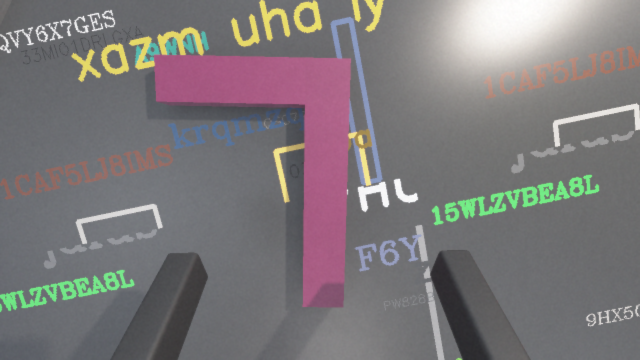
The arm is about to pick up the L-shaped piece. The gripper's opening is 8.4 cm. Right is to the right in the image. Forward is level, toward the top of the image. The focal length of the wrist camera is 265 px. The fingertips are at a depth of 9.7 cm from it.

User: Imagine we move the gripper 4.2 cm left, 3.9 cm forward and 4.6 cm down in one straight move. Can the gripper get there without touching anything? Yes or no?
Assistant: No

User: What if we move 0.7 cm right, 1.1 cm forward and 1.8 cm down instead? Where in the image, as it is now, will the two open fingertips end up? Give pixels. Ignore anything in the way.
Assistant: (236, 221) and (432, 219)

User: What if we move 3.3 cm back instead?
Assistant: (208, 349) and (429, 347)

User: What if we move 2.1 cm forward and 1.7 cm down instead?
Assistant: (218, 200) and (418, 198)

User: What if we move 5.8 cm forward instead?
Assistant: (195, 103) and (441, 101)
